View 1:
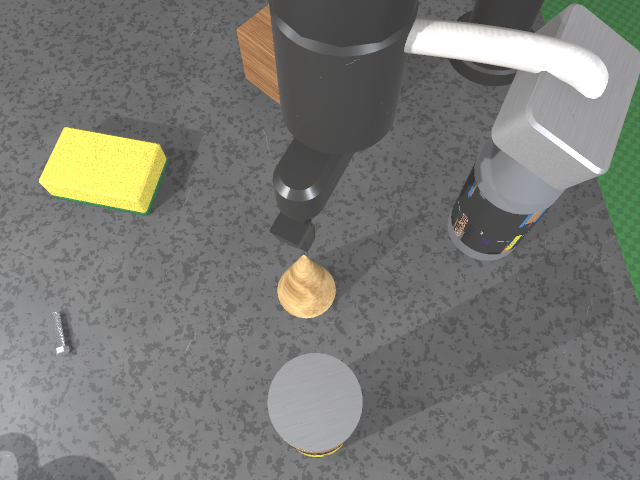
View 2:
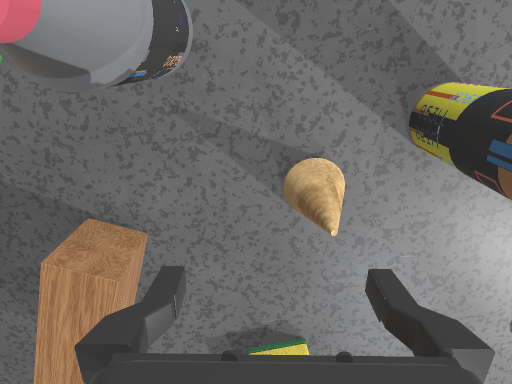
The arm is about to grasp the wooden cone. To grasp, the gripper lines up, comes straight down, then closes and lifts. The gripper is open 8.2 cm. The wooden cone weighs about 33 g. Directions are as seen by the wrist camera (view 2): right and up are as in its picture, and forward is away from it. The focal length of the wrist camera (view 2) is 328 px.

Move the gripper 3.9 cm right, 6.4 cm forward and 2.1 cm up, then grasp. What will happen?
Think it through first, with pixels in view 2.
Open fingertips: [266, 219] and [392, 221]
Their height above the table: 6.1 cm
Way in: clear.
The fingers overlap it by 1.5 cm from their tips.
Width at the pads: 1.2 cm
Once gripped, the pads press on it about 15° from head-on.
Weight: about 33 g
Center of mass: [318, 197], 0.0 cm horizontally from the middle of where it's gripped
The pads can hold that.
Answer: It's held firmly, and lifts cleanly.

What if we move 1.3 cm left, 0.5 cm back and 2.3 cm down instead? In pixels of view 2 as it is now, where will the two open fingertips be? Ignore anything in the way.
[154, 333] and [341, 335]

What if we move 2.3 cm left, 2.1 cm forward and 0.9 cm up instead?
[149, 249] and [307, 251]
